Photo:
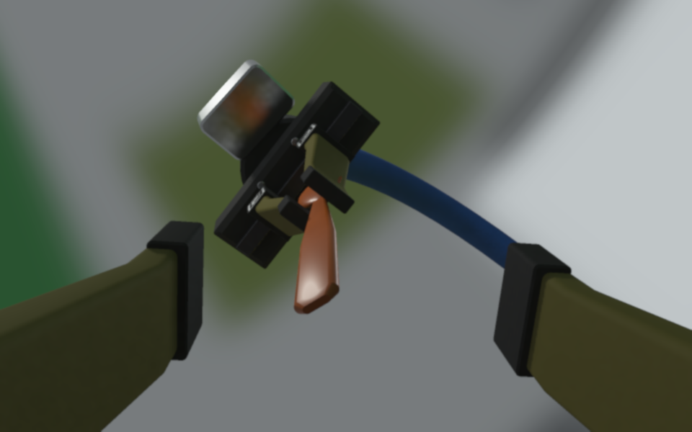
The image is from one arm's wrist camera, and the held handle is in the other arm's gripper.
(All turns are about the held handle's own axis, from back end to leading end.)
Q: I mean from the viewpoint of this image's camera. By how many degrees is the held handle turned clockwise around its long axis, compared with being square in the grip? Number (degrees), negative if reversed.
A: +18
